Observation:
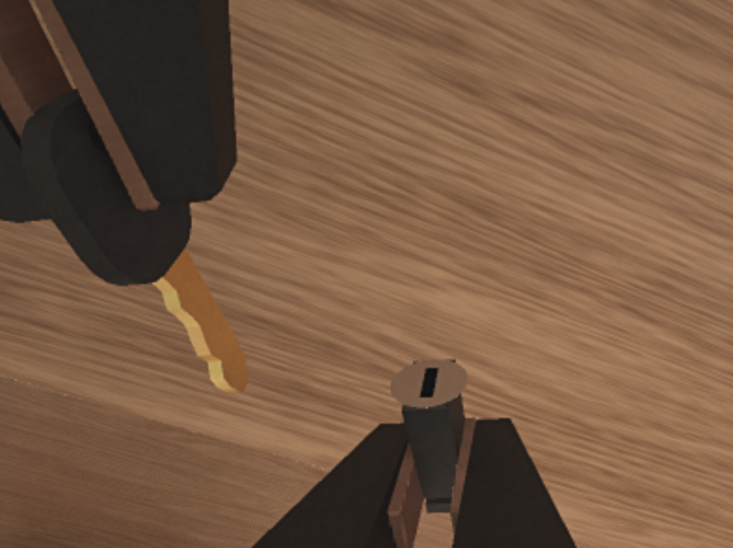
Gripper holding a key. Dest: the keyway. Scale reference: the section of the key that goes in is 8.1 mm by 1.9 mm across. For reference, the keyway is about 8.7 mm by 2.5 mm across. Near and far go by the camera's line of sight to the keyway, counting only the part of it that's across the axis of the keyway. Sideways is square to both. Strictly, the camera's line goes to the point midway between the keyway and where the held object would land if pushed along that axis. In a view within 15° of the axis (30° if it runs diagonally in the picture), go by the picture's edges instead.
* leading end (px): (239, 387)
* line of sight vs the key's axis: 54.0 deg
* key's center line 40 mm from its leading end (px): (82, 126)
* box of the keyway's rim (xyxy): [419, 367, 438, 397]
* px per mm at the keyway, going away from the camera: 3.4
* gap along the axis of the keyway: 10.2 mm

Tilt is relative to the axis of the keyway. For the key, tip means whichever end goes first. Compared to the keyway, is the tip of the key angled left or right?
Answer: Right.

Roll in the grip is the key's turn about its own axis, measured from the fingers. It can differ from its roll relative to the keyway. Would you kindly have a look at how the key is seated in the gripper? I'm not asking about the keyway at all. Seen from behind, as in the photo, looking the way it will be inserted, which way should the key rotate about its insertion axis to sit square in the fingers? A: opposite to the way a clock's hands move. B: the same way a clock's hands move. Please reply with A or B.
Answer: A

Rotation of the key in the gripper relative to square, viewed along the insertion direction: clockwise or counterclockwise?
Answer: Clockwise

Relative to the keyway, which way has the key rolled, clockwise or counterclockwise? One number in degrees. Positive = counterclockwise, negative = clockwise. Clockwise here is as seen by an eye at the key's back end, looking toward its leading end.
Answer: 0.8
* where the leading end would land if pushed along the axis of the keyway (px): (261, 434)

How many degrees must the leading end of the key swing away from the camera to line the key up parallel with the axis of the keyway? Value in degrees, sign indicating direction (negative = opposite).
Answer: -3.9
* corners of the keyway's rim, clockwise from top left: (425, 368), (438, 367), (433, 397), (419, 397)
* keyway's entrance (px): (429, 382)

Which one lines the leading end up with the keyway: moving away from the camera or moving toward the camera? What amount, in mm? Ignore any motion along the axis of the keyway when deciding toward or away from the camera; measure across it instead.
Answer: away, 0.3 mm
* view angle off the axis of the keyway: 52.7 deg
